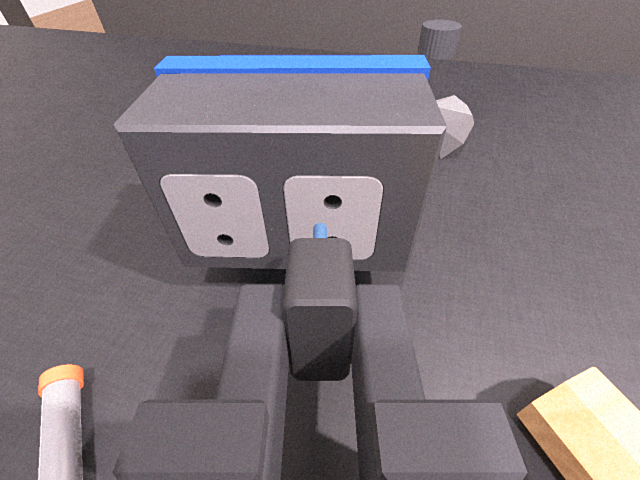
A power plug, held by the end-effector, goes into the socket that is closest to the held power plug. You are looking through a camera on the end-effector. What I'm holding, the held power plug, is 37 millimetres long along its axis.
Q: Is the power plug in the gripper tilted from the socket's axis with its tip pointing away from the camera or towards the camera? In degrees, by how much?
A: Away, 4.0°
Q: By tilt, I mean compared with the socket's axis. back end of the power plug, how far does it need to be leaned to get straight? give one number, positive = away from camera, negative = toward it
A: +4.0°
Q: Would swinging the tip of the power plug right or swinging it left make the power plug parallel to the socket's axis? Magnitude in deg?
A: Right, 2.4°
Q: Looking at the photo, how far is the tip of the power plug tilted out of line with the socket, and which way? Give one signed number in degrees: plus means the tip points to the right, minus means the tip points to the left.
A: -2.4°
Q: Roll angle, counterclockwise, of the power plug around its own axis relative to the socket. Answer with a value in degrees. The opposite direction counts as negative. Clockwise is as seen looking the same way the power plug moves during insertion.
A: -0.9
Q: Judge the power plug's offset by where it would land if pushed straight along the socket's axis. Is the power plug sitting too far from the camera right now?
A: Yes
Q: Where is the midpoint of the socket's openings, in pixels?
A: (332, 223)
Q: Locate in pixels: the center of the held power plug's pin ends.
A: (319, 248)
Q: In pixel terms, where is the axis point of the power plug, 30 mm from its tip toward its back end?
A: (319, 323)
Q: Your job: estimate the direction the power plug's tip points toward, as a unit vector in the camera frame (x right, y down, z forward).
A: [0.00, -0.68, 0.74]
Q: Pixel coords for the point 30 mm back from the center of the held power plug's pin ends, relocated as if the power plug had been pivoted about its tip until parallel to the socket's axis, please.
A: (315, 327)
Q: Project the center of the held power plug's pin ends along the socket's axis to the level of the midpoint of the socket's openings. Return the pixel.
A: (320, 232)
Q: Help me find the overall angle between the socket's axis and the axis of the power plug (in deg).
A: 4.7°
